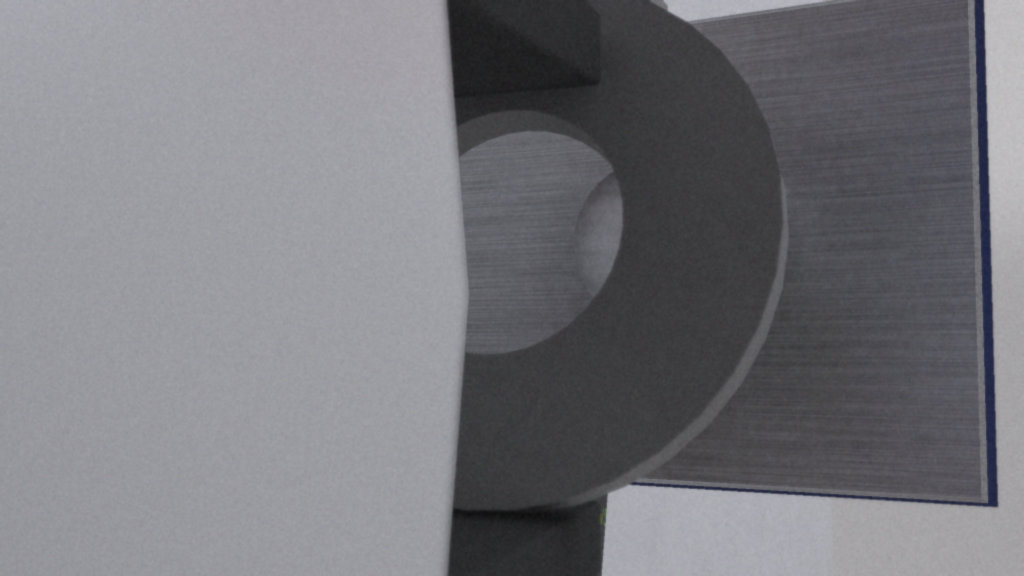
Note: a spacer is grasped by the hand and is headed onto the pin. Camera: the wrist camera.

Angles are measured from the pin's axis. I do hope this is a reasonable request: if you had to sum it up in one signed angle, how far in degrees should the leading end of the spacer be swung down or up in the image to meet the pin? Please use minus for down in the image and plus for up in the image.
+15°

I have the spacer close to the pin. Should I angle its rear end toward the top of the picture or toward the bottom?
Bottom

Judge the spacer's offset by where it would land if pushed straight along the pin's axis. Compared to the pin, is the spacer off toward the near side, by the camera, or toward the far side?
Toward the far side, 7.4 mm.

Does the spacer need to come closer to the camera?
Yes.

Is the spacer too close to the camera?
No.

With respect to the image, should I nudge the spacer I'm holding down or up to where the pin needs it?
up

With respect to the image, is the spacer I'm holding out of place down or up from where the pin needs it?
down
